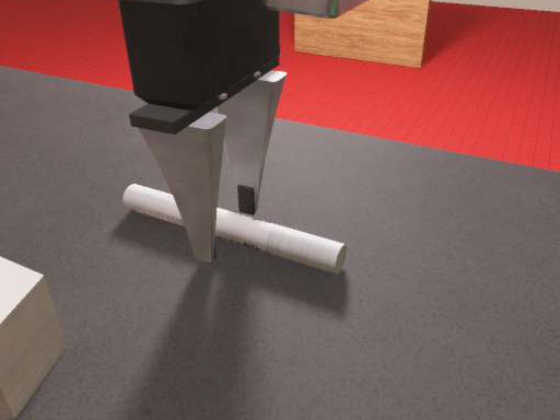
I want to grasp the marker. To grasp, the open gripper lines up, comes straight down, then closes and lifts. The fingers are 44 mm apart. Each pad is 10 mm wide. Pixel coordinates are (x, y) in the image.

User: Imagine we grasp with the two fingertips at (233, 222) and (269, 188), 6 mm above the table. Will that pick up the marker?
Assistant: No
